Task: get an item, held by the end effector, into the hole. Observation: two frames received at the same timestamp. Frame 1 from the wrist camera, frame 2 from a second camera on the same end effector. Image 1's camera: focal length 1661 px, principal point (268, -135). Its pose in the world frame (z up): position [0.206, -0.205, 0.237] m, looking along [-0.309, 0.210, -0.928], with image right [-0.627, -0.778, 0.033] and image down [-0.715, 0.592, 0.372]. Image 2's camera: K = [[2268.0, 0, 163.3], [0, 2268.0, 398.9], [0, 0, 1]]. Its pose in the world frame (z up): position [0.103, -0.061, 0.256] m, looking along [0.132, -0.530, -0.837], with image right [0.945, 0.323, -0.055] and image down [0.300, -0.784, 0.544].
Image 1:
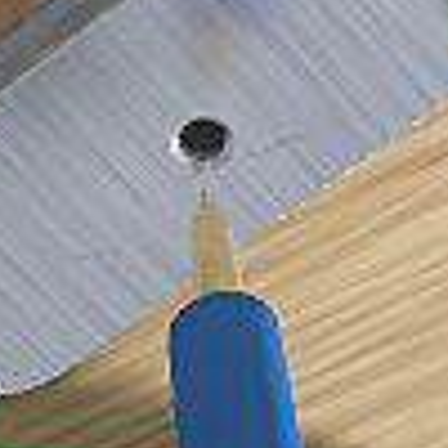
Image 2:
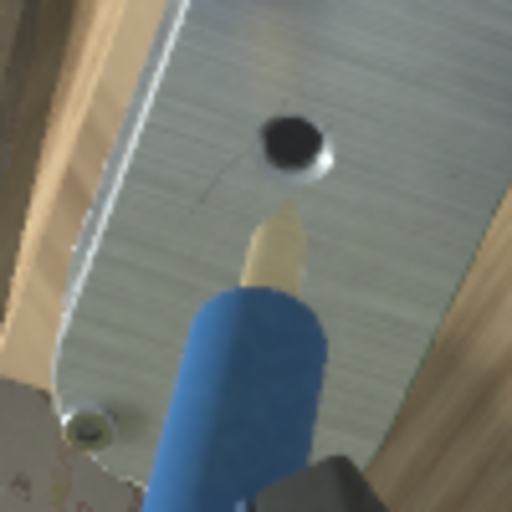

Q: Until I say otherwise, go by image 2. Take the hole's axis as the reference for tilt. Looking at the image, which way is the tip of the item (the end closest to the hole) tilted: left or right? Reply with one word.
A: right
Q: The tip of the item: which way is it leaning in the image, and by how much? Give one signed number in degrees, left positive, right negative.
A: -5°
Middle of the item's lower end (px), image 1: (203, 194)
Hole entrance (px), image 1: (202, 144)
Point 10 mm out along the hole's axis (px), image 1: (201, 195)
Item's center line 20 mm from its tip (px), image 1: (221, 321)
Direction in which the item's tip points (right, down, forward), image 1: [-0.12, -0.41, 0.90]
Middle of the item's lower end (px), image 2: (289, 203)
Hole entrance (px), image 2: (292, 149)
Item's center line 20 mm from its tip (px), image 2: (261, 331)
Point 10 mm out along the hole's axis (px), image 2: (292, 204)
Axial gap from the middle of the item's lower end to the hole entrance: 9.7 mm
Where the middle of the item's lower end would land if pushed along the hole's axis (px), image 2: (290, 150)
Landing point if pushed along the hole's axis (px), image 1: (204, 144)
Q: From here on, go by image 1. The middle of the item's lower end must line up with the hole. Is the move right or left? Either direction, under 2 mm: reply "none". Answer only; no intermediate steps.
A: none
